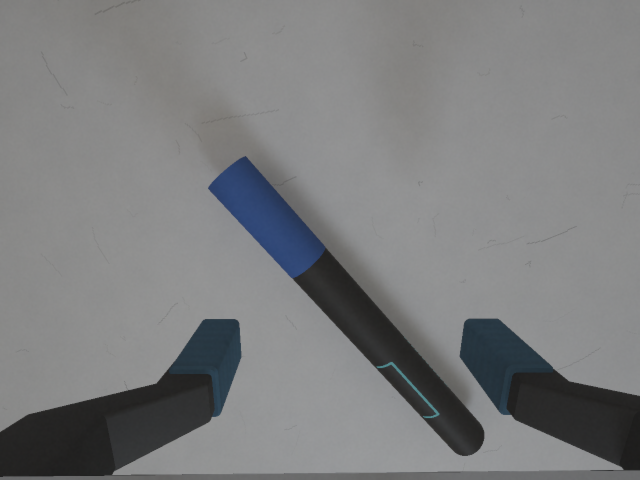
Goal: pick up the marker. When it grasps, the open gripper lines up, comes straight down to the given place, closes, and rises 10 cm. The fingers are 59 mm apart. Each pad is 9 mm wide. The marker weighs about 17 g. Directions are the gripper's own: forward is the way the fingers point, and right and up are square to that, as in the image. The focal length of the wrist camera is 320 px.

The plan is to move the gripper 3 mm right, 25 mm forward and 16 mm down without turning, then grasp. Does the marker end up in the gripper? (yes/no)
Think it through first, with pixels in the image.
Open fingertips: (269, 339) and (434, 339)
Their height above the table: 13 mm
Way in: clear.
The fingers overlap it by 3 mm from their tips.
They meet a corner or a slope.
That's too steep for friction to hold.
Answer: no

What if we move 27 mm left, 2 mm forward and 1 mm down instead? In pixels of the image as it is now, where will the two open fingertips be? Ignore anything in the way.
(140, 338) and (358, 337)

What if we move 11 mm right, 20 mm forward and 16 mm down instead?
(290, 349) and (462, 348)

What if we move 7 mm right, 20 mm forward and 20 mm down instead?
(278, 359) and (449, 358)

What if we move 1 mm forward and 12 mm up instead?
(239, 296) and (464, 296)
